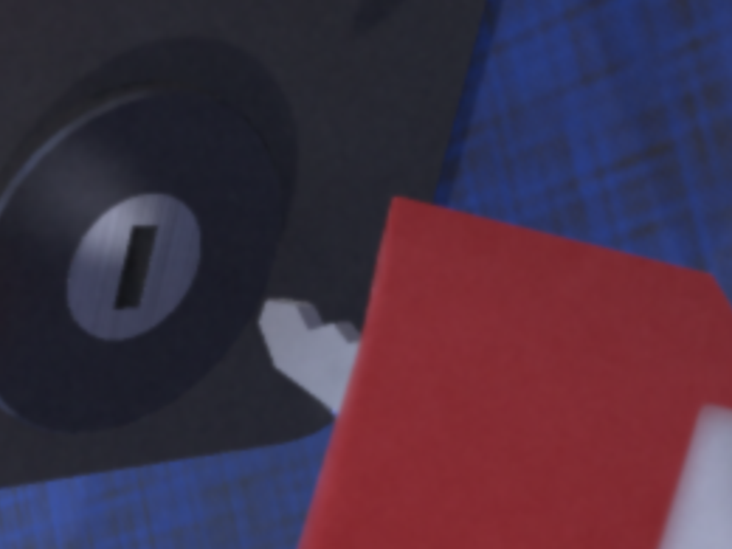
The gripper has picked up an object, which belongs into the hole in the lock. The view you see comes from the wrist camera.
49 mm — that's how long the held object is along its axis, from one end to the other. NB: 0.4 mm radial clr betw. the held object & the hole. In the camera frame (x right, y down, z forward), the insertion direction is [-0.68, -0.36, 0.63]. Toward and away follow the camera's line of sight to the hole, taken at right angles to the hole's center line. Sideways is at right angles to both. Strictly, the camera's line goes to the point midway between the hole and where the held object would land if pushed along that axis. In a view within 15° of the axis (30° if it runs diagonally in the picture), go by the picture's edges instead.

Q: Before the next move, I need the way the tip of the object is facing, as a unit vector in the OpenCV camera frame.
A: [-0.71, -0.43, 0.56]

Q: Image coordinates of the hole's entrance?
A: (135, 267)

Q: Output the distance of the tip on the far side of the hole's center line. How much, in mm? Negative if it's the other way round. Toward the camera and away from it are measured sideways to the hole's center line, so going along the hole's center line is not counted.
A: 6.7

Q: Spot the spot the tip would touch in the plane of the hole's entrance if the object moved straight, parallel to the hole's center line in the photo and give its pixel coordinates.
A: (207, 268)

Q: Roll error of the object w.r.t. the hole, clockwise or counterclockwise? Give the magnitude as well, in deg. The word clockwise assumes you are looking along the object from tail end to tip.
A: Clockwise, 2°

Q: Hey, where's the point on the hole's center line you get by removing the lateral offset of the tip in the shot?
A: (198, 311)

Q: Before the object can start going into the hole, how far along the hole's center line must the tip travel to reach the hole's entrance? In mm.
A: 8.4 mm

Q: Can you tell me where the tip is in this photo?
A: (271, 310)

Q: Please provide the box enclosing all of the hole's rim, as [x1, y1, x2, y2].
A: [112, 224, 158, 309]

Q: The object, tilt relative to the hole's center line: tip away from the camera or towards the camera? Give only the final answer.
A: Towards

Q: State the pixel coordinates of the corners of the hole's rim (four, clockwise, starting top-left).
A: (131, 225), (158, 224), (139, 307), (112, 309)

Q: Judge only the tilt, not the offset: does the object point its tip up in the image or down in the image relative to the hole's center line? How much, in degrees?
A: Up, 2°

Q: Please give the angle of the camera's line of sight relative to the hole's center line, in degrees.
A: 44°

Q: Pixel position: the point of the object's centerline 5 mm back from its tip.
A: (313, 341)
